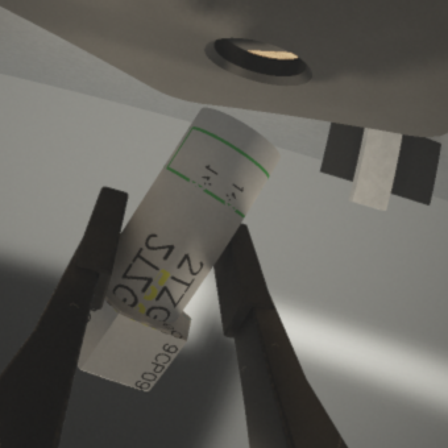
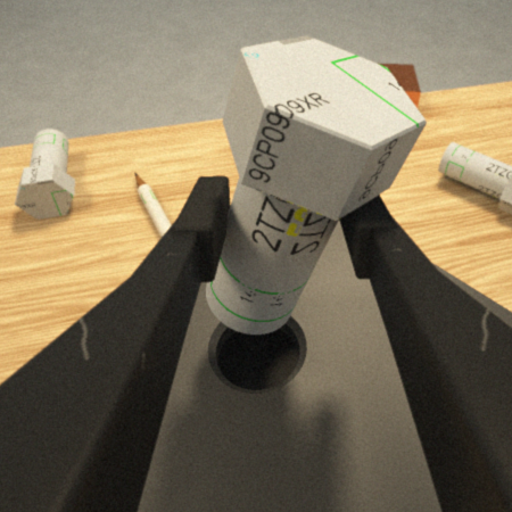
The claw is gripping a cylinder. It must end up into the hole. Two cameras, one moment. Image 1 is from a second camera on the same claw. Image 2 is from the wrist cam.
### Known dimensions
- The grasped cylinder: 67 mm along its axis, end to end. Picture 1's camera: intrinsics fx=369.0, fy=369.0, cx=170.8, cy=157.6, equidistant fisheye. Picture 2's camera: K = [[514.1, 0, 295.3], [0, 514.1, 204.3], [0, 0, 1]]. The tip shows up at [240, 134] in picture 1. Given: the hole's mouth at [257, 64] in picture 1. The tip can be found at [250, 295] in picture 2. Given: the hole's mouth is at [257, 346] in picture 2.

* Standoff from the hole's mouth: 1.80 cm
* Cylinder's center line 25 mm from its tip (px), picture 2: [275, 233]
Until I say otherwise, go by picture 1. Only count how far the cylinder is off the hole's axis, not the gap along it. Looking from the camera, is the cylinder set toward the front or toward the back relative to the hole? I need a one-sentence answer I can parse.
It is set toward the back.
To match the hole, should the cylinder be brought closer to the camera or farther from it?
Closer
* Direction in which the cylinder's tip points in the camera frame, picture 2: [-0.29, 0.71, 0.64]
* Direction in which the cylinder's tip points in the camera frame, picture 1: [0.54, -0.84, 0.07]
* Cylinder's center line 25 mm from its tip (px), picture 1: [188, 217]
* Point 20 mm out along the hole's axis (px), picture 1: [238, 138]
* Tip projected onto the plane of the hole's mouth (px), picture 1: [256, 70]
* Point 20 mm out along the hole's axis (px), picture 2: [254, 305]
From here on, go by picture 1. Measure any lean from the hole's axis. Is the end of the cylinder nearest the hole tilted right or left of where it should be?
right
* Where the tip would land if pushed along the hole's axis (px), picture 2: [253, 332]
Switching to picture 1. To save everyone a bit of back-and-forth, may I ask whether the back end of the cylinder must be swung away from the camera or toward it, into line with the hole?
Away
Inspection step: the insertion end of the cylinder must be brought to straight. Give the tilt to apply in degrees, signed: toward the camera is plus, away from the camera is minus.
4°
